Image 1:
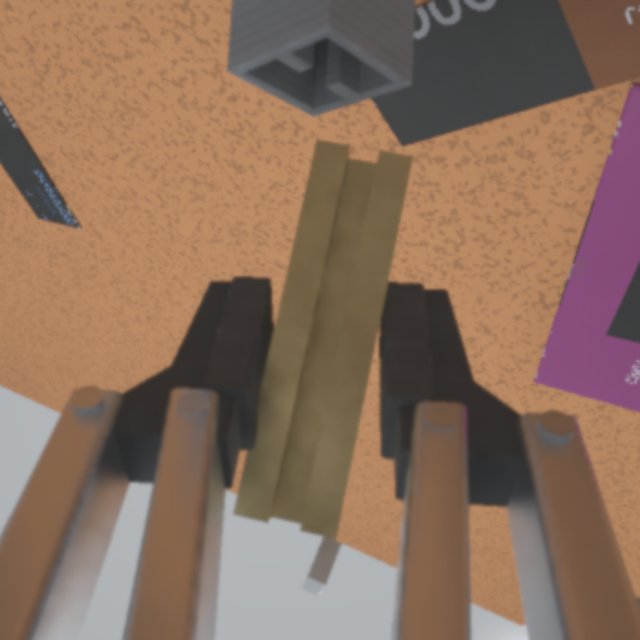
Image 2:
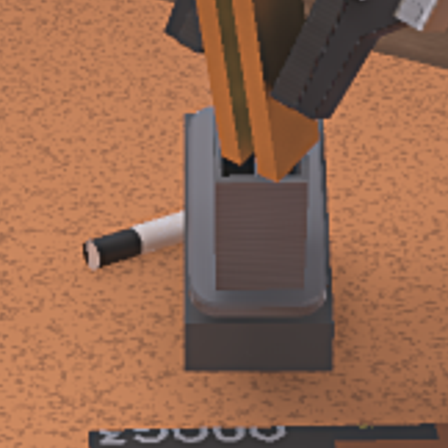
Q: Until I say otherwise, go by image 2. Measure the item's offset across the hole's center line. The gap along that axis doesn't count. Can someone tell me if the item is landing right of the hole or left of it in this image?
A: It's landing right of it.
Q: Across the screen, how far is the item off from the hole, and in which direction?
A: 2.5 mm to the right
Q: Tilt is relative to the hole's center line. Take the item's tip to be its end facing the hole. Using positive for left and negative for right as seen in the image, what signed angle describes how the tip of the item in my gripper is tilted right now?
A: -6°
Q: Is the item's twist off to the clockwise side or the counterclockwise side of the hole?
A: clockwise
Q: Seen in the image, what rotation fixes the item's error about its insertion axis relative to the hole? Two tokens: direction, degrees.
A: anticlockwise 38
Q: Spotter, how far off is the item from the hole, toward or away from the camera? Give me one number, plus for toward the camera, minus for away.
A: +10.7 mm
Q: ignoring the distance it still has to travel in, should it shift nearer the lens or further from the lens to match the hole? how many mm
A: further from the lens, 10.7 mm
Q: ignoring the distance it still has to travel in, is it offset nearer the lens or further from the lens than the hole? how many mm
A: nearer the lens, 10.7 mm
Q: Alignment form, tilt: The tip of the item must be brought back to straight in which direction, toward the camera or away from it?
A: The tip must be brought back 7° away from the camera.
